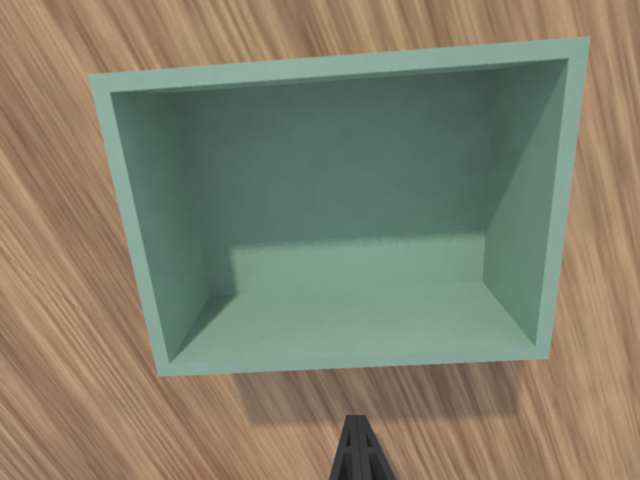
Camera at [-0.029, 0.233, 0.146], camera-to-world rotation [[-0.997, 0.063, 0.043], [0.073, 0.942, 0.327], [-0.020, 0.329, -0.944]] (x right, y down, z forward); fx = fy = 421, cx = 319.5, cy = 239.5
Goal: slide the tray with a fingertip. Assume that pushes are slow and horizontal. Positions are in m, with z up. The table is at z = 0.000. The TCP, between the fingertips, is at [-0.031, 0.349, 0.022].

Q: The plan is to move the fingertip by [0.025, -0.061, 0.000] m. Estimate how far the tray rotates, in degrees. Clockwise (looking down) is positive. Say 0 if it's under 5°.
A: 19
